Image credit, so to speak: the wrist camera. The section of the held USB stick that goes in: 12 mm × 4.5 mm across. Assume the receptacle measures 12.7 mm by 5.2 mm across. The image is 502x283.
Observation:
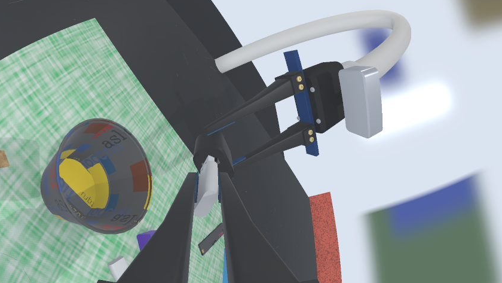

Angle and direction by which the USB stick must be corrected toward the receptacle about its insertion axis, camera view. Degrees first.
39.7° clockwise
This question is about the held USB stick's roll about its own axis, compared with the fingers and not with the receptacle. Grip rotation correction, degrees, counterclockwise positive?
+25.7°
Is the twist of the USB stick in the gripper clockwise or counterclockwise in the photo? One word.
clockwise
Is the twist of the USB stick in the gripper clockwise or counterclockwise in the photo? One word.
clockwise
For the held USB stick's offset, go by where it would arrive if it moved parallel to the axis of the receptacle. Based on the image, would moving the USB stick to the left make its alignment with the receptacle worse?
Yes
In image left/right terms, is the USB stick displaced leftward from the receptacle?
Yes
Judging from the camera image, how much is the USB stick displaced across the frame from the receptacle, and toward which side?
2 mm toward the left
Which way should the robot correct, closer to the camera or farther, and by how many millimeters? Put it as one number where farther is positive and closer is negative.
+8 mm
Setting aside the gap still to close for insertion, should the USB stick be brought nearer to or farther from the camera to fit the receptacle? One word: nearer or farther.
farther
